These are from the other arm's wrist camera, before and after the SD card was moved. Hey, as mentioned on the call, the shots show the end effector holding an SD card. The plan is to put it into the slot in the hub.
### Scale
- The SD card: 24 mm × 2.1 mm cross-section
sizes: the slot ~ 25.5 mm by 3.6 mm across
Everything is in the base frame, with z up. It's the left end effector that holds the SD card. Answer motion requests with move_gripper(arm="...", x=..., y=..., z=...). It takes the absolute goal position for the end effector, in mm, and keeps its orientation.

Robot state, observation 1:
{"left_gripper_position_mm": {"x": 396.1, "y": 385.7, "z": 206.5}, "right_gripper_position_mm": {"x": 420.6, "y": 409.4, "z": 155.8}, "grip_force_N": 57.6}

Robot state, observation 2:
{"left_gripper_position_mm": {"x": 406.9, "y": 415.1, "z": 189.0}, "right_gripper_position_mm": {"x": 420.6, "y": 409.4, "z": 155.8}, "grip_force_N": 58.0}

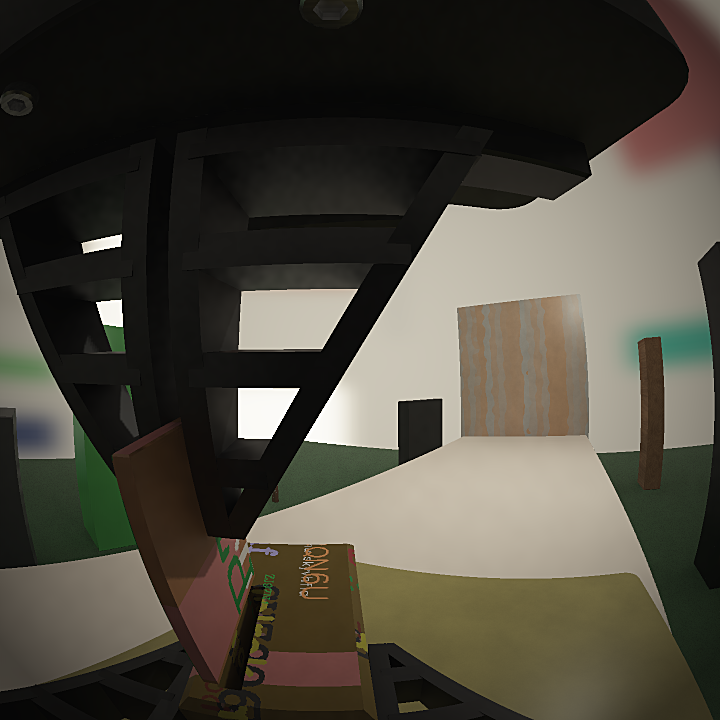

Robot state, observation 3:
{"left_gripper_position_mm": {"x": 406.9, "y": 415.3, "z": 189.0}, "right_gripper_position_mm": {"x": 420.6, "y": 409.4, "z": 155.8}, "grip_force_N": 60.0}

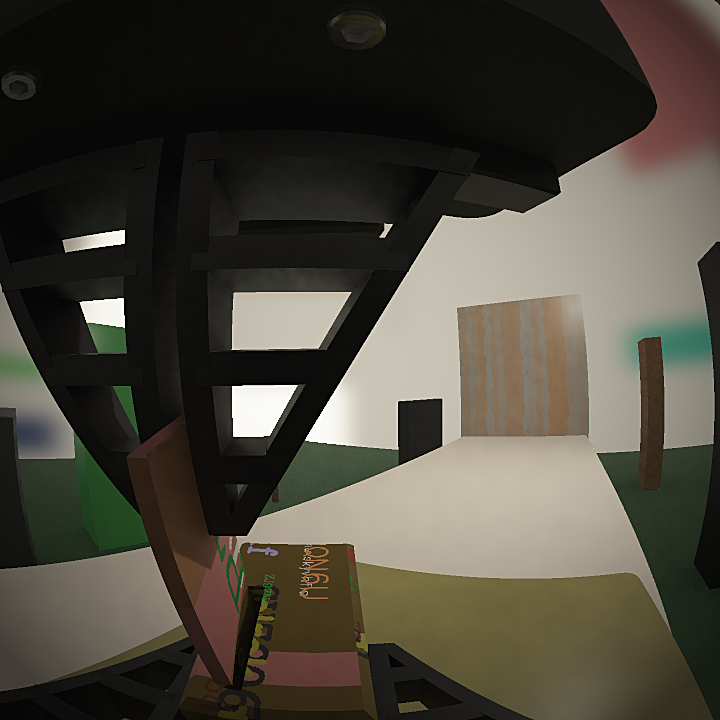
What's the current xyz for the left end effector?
{"x": 406.9, "y": 415.3, "z": 189.0}
